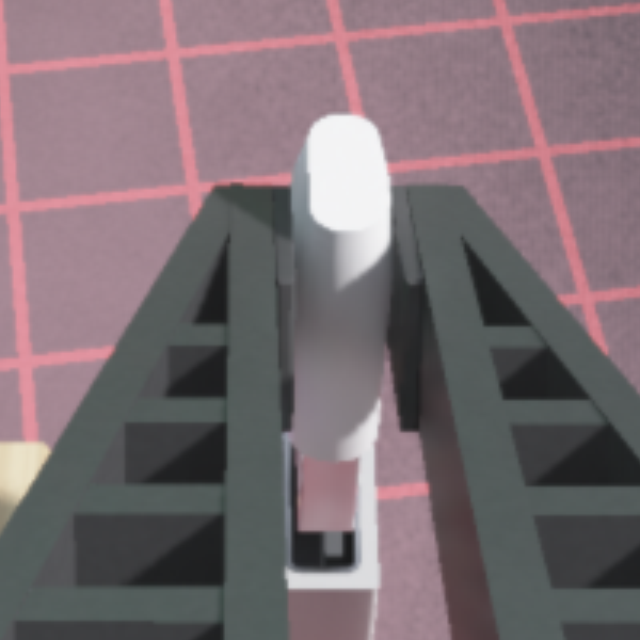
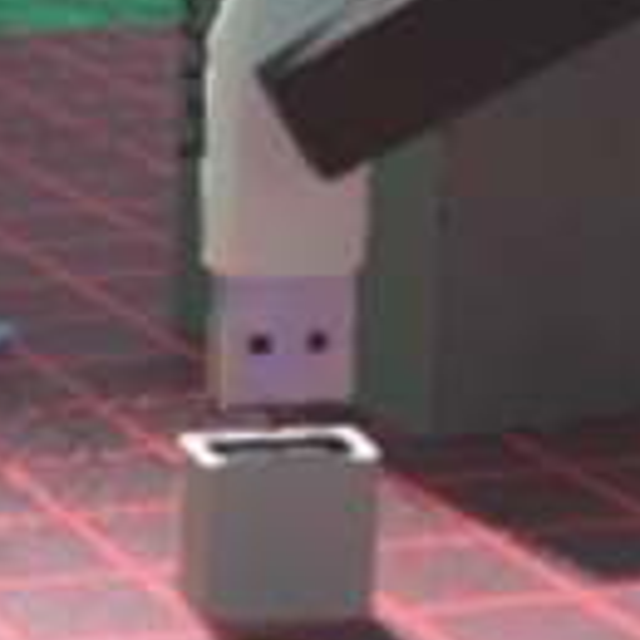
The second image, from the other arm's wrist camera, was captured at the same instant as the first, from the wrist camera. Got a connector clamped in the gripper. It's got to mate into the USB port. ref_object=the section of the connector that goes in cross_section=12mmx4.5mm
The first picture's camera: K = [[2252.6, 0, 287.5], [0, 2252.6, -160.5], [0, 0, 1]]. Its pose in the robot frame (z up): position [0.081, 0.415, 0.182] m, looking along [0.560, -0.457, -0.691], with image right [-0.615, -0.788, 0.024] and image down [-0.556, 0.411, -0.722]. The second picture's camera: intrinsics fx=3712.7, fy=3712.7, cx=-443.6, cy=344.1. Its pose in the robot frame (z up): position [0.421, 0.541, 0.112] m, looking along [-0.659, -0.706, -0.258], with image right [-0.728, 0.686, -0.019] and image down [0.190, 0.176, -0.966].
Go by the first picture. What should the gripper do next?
It's lined up and straight, so slide it straight in.

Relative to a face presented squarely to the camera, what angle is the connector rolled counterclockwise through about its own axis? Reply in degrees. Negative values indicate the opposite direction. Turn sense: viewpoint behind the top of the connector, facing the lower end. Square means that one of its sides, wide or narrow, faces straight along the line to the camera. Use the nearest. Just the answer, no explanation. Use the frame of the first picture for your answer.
5
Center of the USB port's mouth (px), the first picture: (322, 496)
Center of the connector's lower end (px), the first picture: (324, 465)
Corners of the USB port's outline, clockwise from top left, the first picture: (289, 428), (351, 428), (356, 568), (291, 568)
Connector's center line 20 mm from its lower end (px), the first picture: (334, 324)
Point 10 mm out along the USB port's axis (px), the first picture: (326, 431)
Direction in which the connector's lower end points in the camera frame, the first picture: [-0.03, 0.72, 0.69]
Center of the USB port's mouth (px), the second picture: (278, 446)
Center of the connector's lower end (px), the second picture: (279, 397)
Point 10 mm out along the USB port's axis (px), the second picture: (282, 339)
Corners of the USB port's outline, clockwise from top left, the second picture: (202, 441), (338, 434), (356, 451), (218, 457)
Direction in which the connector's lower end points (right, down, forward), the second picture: [0.02, 0.97, 0.26]
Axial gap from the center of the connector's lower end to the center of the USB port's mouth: 5 mm
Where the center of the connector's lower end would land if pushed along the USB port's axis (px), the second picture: (277, 446)
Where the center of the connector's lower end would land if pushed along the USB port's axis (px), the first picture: (322, 495)
